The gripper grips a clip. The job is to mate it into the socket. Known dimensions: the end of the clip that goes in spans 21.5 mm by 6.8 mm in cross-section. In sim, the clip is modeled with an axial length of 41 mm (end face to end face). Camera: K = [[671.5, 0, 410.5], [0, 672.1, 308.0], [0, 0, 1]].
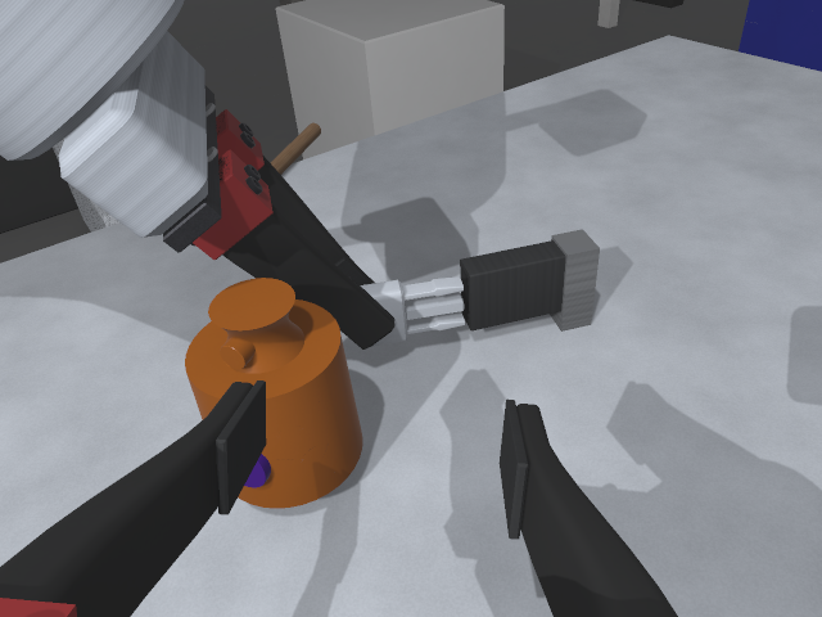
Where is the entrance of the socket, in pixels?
(465, 295)

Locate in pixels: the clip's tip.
(462, 301)

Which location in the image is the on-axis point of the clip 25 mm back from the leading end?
(399, 311)

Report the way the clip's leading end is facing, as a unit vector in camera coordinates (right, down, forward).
[0.98, -0.16, 0.07]

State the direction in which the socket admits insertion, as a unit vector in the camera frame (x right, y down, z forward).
[0.97, -0.20, 0.15]

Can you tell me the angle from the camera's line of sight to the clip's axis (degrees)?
81 degrees

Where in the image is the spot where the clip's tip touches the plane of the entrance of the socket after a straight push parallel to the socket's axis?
(467, 300)

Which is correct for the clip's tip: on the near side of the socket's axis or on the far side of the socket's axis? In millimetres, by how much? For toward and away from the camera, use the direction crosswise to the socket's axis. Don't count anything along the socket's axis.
near side, 2 mm

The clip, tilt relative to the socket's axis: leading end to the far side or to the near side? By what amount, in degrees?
near side, 4 degrees

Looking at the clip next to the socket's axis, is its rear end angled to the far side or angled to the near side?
far side
